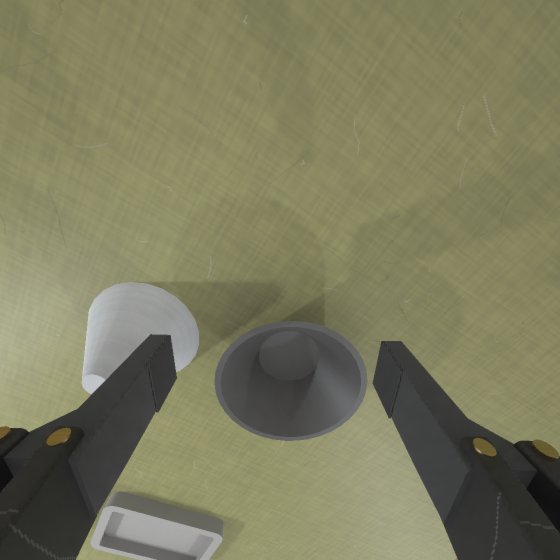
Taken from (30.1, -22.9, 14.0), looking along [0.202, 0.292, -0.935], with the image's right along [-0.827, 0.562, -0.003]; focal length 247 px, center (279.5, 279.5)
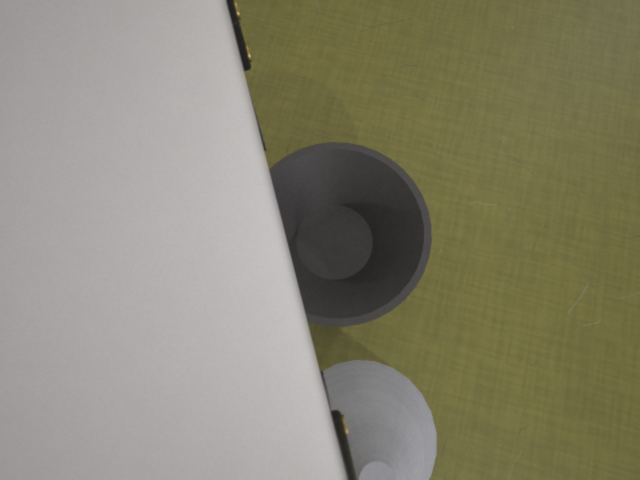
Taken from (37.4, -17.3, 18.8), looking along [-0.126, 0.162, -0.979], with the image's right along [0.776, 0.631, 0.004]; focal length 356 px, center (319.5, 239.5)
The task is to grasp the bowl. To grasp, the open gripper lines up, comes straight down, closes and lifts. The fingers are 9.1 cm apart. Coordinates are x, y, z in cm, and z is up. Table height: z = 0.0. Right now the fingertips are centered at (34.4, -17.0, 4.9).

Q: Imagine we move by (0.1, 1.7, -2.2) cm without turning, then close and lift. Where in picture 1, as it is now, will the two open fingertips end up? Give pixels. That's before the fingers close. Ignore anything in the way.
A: (209, 353) and (374, 358)

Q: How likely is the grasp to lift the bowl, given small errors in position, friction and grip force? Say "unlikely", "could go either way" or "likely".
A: likely

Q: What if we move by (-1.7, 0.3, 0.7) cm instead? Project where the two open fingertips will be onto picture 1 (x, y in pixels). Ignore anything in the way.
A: (202, 354) and (423, 360)

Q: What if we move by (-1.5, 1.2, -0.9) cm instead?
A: (220, 348) and (407, 353)

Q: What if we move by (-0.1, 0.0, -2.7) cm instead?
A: (195, 324) and (360, 329)

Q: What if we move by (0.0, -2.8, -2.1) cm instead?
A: (152, 291) and (336, 296)

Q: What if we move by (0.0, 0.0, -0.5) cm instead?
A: (178, 350) and (372, 355)

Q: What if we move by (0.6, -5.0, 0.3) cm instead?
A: (69, 280) and (308, 287)
